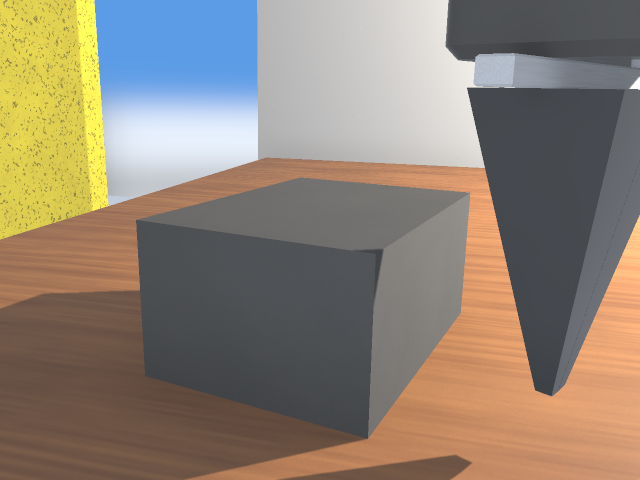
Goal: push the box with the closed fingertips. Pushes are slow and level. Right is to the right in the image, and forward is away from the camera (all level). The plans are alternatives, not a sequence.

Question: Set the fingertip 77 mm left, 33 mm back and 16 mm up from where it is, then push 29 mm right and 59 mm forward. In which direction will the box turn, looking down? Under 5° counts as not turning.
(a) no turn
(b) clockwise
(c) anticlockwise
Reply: c

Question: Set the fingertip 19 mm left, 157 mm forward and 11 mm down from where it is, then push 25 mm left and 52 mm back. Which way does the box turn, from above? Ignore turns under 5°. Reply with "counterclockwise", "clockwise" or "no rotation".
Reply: no rotation

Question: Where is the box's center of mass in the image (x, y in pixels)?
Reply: [325, 274]

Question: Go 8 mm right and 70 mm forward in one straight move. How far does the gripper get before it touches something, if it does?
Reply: All the way

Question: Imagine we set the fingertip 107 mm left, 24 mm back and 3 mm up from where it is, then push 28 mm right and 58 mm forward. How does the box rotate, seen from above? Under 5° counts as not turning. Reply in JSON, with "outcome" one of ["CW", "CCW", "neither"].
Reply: {"outcome": "neither"}

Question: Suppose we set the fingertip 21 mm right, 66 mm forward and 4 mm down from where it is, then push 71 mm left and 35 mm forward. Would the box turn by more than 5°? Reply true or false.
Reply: true

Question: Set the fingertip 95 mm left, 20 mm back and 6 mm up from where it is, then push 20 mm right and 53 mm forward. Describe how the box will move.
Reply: It slides along with almost no turn.

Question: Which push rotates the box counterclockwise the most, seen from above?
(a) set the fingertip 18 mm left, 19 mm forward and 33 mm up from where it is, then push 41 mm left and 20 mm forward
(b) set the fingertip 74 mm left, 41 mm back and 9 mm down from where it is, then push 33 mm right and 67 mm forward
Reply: (b)

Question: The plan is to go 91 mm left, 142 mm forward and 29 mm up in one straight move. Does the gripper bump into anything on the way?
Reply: Yes
